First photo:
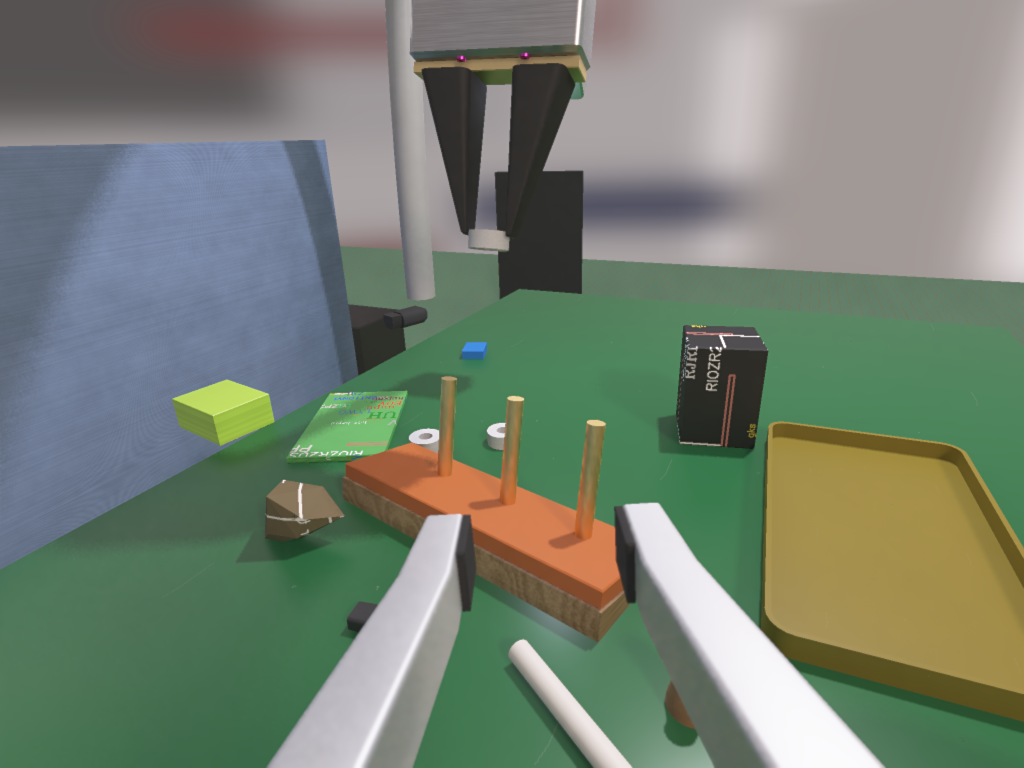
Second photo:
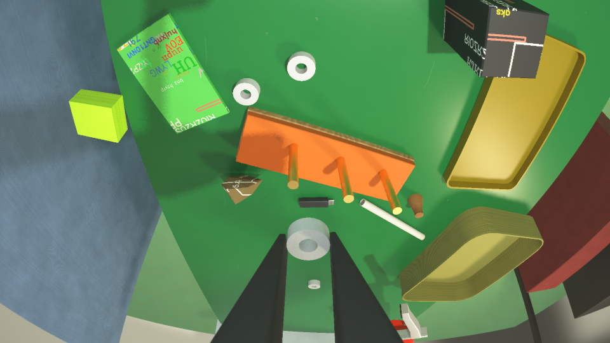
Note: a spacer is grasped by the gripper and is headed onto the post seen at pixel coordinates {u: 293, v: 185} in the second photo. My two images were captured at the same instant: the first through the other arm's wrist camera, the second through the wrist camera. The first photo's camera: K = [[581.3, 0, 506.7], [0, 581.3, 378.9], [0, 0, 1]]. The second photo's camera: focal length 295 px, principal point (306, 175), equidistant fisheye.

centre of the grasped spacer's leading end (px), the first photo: (488, 249)
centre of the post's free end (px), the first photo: (449, 378)
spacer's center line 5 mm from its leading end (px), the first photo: (488, 240)
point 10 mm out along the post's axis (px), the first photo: (450, 360)
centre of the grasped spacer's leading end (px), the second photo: (308, 233)
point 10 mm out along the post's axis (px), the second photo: (293, 193)
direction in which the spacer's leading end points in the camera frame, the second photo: [0.01, -0.52, 0.85]
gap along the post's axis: 0.0704 m
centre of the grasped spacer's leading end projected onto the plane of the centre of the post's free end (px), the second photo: (305, 161)
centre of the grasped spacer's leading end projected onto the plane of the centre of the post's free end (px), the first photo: (480, 373)
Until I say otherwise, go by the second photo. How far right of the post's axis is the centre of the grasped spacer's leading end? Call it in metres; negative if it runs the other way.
0.0093
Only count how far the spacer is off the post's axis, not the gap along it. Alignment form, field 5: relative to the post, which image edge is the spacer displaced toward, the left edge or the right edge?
Right edge
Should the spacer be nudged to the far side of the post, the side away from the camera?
Yes
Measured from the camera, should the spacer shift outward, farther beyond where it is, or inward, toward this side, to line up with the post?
Outward
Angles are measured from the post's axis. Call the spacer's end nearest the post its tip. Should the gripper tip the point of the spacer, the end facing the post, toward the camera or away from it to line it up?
Toward the camera
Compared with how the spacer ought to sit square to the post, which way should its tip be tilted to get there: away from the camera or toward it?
Toward it
